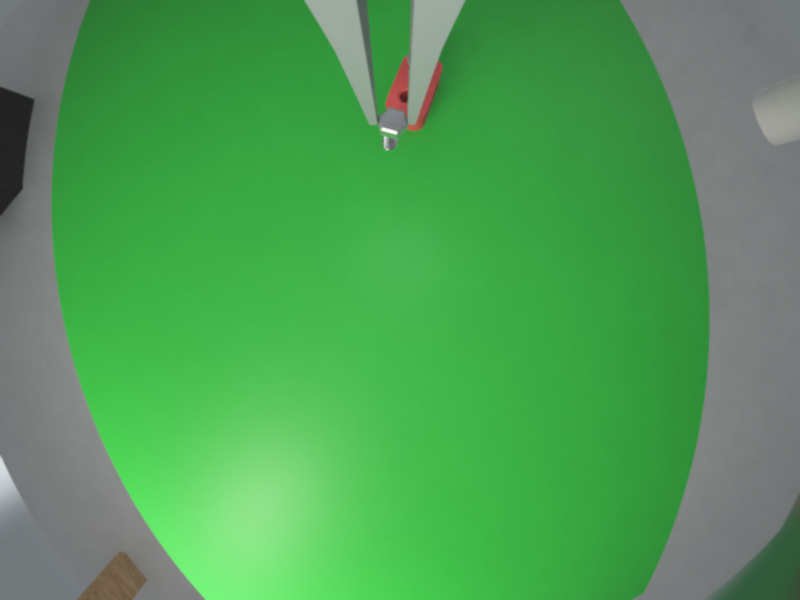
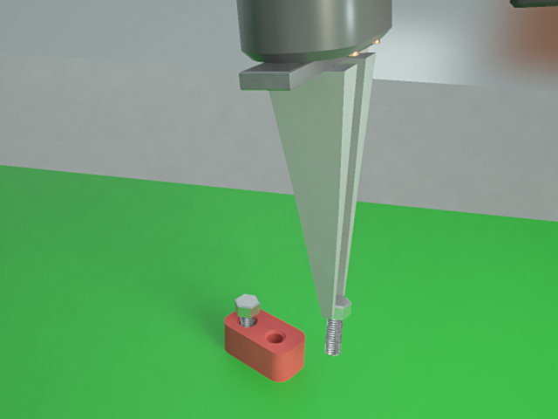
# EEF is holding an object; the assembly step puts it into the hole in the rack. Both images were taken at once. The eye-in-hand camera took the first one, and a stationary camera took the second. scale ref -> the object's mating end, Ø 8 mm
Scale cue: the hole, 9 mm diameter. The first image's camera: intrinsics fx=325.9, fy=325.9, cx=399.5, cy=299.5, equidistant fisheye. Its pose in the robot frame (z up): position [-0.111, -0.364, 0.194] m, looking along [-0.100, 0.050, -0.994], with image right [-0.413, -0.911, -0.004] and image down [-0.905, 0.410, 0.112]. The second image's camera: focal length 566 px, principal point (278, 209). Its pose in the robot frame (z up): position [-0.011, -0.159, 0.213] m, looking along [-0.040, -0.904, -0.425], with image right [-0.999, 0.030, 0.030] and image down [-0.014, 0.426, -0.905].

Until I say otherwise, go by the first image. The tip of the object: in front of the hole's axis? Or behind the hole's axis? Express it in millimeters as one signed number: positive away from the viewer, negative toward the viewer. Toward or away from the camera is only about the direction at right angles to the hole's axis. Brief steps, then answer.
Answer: The first image: leading end at (389, 143), hole at (407, 95)
The second image: leading end at (332, 351), hole at (275, 336)
Let g be the gap along the axis, d the offset away from the first image's camera, and s the offset to the right in the first image
s ≈ -10.4 mm
In the first image it looks -26.5 mm out along the axis: 0.49 g + 0.87 d + 0.05 s = -26.5
In the second image it looks -6.6 mm out along the axis: 0.79 g + 0.22 d + 0.57 s = -6.6
Solving: g = 8.9 mm, d = -34.8 mm
Answer: -34.8
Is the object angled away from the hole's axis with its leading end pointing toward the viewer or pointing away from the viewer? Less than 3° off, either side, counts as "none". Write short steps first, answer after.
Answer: Leading end at (389, 143)
20 mm back along its center line: (391, 128)
If it were straight, that would be at (388, 129)
The difference has a component of 0.9 px away from the viewer
At about 1.87 px/mm, that's 0.9 / 1.87 = 0.5 mm
Its back end leans asin(0.5 / 20) = 1° that way, so its leading end points toward the viewer
Answer: none
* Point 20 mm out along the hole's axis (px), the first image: (408, 78)
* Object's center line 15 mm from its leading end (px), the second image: (334, 325)
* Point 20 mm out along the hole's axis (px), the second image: (276, 305)
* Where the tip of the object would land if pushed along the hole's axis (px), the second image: (331, 365)
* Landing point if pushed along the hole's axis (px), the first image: (390, 149)
